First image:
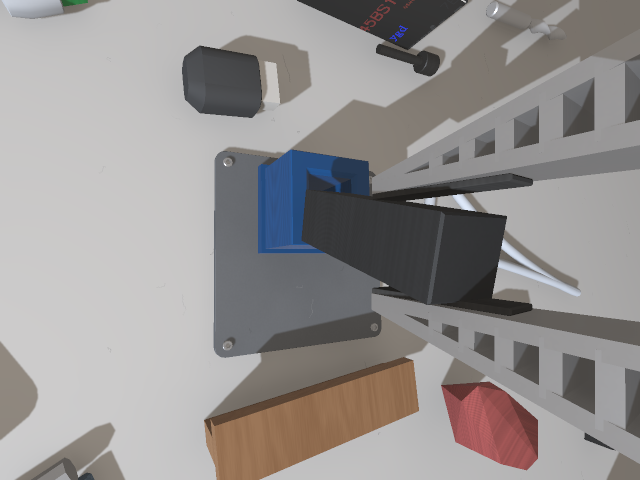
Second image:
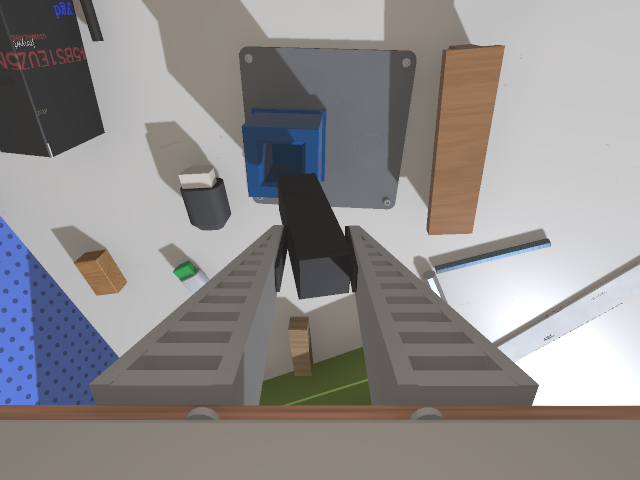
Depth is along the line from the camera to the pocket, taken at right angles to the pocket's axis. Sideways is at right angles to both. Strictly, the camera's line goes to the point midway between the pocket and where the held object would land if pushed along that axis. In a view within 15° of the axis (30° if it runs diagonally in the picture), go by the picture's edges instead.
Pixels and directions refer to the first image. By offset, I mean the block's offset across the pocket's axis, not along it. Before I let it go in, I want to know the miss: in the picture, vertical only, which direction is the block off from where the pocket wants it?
Down
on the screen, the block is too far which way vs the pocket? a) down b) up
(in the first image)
a
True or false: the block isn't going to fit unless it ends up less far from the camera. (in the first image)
False
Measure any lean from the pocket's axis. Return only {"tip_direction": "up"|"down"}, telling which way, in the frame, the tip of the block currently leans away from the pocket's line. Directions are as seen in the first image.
{"tip_direction": "up"}
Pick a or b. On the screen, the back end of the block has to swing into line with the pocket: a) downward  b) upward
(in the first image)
b
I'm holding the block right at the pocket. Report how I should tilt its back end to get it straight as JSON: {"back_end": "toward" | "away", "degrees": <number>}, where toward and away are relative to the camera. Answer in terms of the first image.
{"back_end": "away", "degrees": 7}
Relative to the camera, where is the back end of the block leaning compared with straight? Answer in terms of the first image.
Toward the camera
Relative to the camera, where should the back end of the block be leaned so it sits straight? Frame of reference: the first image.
Away from the camera
